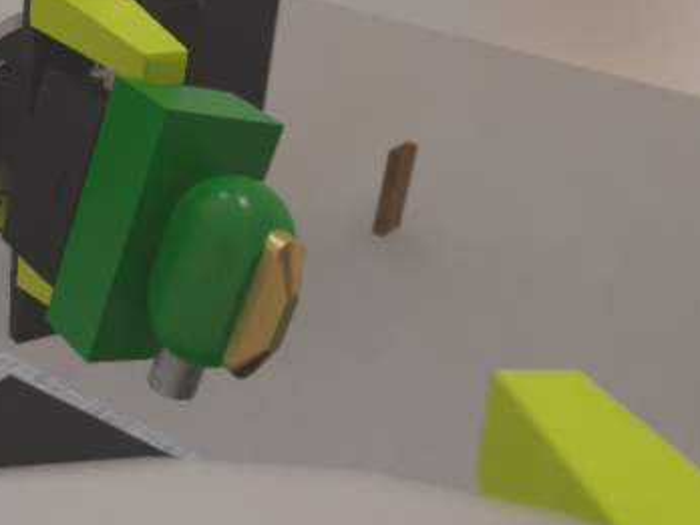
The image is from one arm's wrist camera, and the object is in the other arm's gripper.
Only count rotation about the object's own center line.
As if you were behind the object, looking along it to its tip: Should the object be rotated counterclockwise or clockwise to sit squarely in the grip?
clockwise
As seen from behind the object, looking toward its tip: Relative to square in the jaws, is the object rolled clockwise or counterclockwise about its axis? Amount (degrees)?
counterclockwise, 13°
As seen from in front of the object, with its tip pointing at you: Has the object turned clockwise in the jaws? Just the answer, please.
yes
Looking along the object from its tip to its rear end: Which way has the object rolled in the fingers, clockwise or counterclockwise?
clockwise
